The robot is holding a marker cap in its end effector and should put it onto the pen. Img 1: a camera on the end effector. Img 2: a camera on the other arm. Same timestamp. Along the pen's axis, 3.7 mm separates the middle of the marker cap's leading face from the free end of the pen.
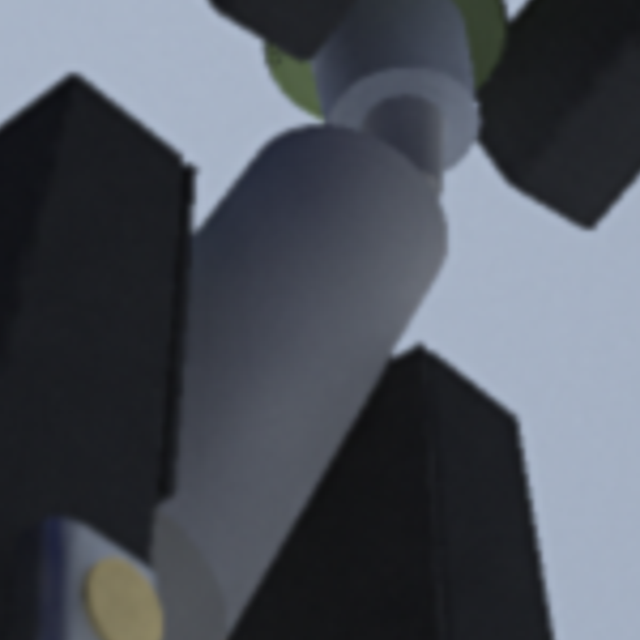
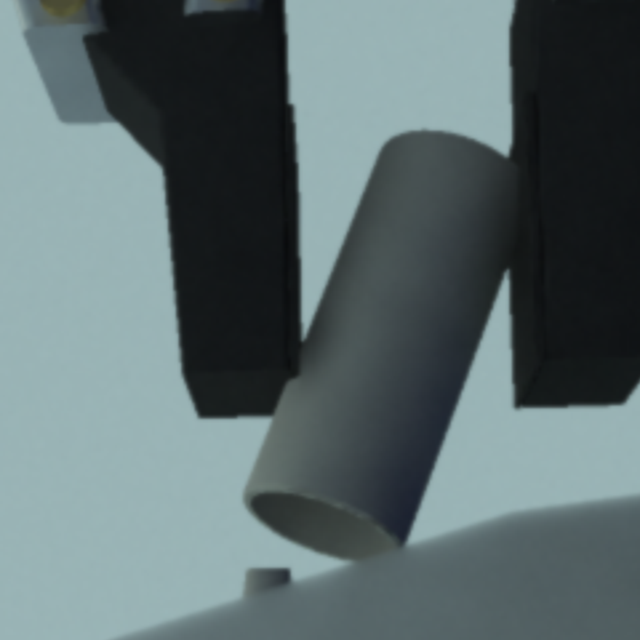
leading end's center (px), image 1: (345, 213)
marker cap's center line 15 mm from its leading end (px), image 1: (262, 337)

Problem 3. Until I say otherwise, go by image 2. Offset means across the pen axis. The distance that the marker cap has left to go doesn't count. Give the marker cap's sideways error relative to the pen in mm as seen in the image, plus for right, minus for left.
+4.7 mm
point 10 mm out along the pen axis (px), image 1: (434, 286)
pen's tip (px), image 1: (416, 193)
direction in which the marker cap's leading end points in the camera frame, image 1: [0.51, -0.47, 0.72]
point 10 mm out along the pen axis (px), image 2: (265, 455)
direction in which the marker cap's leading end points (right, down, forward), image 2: [-0.37, 0.89, -0.27]
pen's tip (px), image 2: (268, 568)
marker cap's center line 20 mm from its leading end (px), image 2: (393, 337)

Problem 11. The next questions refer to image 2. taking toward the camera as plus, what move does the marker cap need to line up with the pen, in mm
+3.0 mm

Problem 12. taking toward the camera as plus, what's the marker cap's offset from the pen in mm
-3.0 mm

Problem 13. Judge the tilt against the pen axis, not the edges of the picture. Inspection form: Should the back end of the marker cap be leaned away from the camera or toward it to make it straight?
The back end should be leaned 17° toward the camera.

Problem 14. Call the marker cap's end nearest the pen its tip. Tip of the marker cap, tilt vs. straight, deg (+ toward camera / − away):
17°

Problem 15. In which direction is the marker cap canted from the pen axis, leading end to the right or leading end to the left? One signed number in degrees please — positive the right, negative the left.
-21

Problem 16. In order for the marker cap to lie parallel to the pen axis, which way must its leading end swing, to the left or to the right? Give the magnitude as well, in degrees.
21 degrees right
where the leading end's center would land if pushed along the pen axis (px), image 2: (321, 568)
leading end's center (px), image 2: (320, 527)
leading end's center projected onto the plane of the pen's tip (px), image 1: (340, 181)

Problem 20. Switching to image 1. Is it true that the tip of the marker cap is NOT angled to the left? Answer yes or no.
yes

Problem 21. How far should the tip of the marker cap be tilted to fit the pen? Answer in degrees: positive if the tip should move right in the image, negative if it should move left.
-26°
